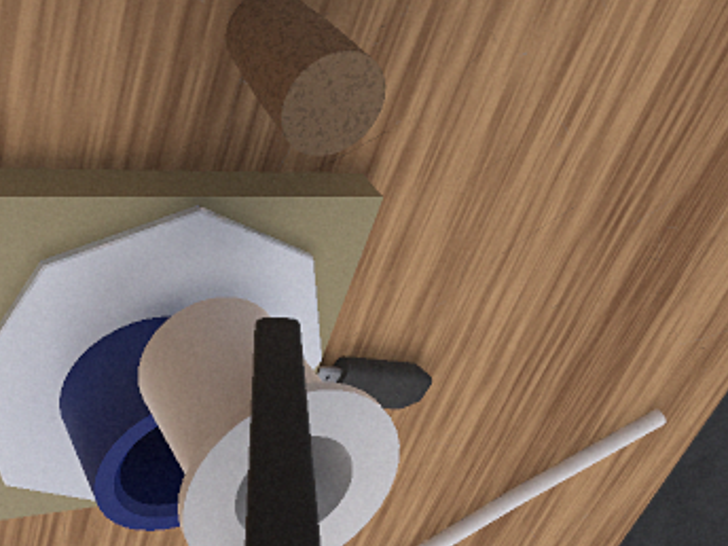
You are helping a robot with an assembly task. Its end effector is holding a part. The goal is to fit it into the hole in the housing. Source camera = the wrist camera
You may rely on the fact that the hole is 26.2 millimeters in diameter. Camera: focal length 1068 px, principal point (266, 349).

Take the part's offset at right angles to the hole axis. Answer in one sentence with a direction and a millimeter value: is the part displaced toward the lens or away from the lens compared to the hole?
It is displaced 36.3 mm toward the lens.

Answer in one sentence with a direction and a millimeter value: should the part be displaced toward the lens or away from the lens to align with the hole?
It should be displaced 36.3 mm away from the lens.

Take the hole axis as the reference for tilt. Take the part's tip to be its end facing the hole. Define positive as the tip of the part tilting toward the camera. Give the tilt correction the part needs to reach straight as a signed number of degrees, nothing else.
8

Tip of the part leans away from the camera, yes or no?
Yes
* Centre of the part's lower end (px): (210, 362)
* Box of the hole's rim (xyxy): [122, 417, 245, 511]
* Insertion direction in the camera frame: [-0.41, -0.64, 0.66]
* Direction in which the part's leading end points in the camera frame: [-0.40, -0.53, 0.75]
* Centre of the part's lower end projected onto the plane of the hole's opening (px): (186, 320)
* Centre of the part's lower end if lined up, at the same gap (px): (206, 508)
